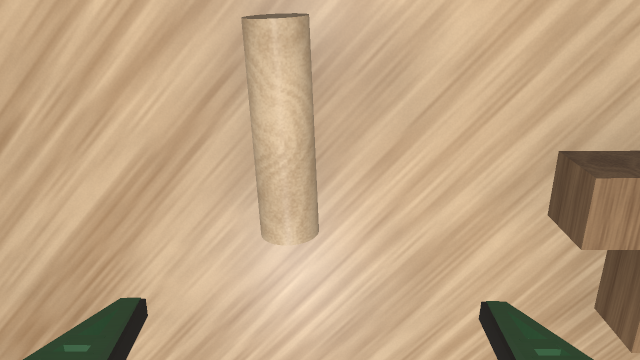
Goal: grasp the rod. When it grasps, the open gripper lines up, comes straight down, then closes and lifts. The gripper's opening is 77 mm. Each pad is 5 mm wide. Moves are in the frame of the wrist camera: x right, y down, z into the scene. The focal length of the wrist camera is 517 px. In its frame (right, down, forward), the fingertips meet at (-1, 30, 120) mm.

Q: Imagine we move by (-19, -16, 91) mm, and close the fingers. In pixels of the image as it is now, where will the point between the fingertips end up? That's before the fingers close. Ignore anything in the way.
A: (269, 213)

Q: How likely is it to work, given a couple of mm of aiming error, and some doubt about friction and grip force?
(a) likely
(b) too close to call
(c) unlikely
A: a
